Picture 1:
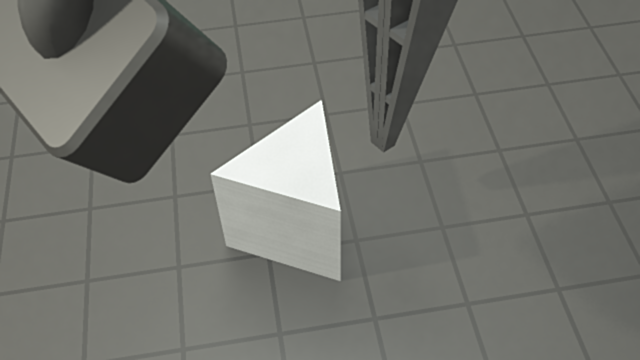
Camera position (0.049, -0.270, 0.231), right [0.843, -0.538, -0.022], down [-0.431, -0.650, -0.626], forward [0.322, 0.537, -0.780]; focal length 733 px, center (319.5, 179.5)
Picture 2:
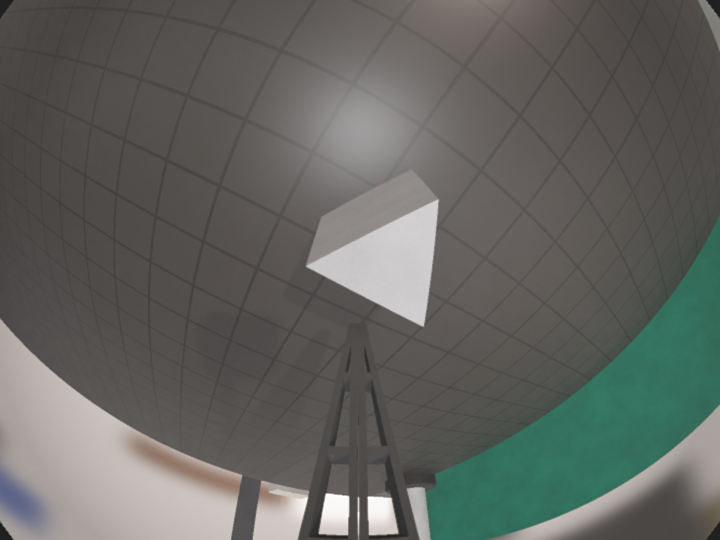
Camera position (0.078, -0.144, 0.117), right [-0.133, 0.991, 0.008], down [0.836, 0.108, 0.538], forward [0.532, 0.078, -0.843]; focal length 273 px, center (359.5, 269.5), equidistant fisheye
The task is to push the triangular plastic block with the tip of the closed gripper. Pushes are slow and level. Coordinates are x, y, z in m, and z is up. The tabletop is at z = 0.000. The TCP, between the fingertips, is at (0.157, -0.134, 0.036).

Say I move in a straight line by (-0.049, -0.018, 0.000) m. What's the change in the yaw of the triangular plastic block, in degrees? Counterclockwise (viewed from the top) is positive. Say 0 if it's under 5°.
-34

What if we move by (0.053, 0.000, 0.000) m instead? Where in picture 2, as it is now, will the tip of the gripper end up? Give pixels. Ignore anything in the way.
(345, 393)

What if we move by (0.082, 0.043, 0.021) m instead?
(411, 447)

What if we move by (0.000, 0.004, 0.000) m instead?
(367, 328)

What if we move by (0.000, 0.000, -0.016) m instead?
(357, 303)

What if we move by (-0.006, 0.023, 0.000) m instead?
(414, 321)
